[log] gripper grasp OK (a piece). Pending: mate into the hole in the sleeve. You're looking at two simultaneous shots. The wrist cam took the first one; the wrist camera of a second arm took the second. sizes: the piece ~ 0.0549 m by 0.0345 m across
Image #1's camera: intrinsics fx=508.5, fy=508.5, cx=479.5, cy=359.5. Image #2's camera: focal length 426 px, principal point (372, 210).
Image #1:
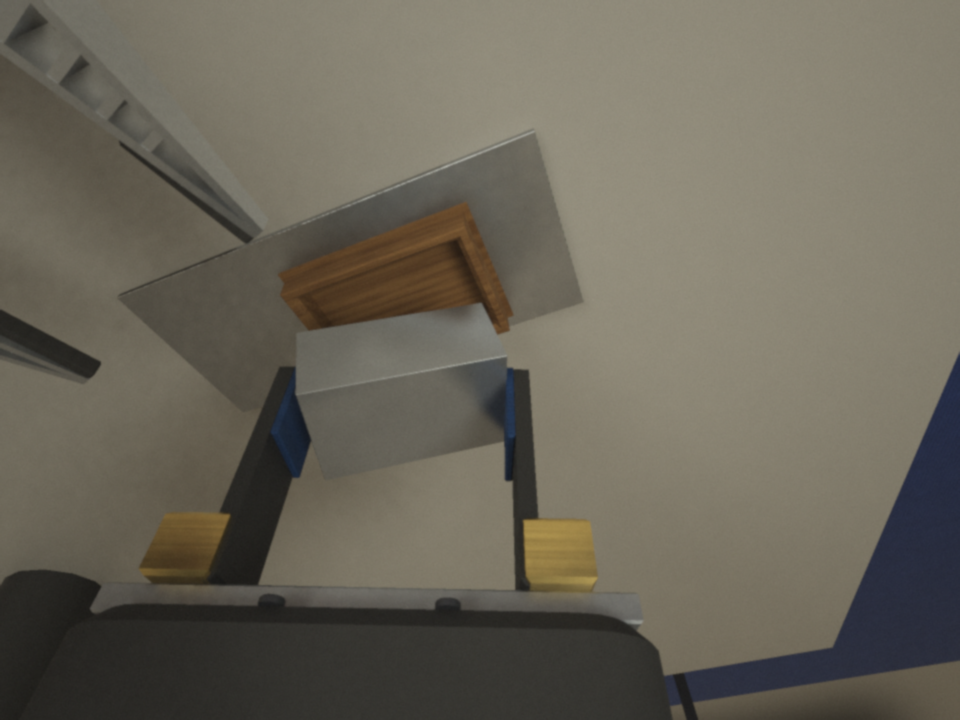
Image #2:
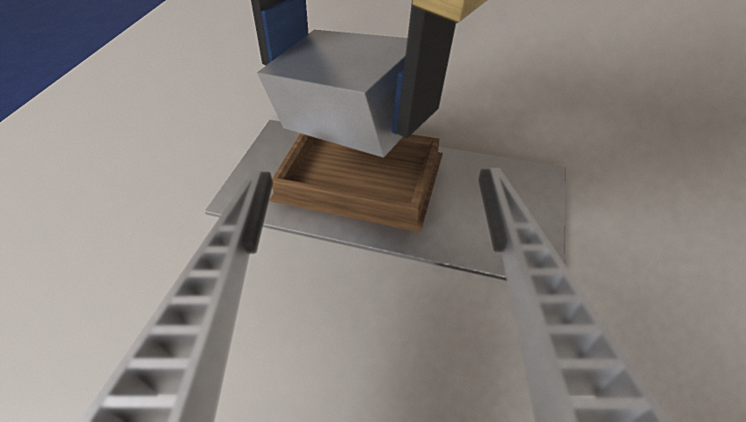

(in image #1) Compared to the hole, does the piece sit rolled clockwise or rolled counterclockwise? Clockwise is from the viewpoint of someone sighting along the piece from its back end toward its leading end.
Clockwise

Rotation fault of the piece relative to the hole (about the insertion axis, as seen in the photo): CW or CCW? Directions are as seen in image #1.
CW

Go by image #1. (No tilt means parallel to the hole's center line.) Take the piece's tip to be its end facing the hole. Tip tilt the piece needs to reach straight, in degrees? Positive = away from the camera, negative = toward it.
-6°

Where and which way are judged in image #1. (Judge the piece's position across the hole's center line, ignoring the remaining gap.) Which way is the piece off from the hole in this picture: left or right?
right

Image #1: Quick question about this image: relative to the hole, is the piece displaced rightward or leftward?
It's displaced rightward.

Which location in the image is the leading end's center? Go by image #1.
(399, 361)

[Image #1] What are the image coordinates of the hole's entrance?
(400, 314)

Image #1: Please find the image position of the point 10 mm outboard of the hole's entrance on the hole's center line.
(399, 333)

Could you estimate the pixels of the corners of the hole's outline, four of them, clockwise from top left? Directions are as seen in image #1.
(297, 301), (457, 242), (496, 327), (354, 373)

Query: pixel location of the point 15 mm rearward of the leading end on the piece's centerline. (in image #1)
(406, 392)

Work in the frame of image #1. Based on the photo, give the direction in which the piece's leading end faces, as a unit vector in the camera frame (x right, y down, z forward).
[-0.26, -0.61, 0.75]

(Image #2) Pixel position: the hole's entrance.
(357, 158)

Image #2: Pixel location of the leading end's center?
(355, 116)

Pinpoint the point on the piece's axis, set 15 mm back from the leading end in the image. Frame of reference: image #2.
(344, 84)

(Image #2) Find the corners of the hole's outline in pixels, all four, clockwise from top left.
(313, 124), (429, 142), (410, 200), (282, 176)

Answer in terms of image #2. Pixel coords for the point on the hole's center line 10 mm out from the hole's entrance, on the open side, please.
(356, 141)

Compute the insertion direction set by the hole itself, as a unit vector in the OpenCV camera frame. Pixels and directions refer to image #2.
[0.04, 0.65, 0.76]

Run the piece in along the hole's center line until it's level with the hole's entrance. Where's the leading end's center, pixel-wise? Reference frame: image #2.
(359, 156)

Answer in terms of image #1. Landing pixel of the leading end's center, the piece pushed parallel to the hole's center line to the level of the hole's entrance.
(402, 317)

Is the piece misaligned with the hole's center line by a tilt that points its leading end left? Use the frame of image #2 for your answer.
No

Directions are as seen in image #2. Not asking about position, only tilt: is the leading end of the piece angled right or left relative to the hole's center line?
Right

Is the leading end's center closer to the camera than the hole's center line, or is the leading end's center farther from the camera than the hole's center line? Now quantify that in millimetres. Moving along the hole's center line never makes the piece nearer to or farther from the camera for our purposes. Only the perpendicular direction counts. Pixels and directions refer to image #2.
1 mm farther

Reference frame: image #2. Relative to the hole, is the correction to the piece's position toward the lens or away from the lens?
Toward the lens
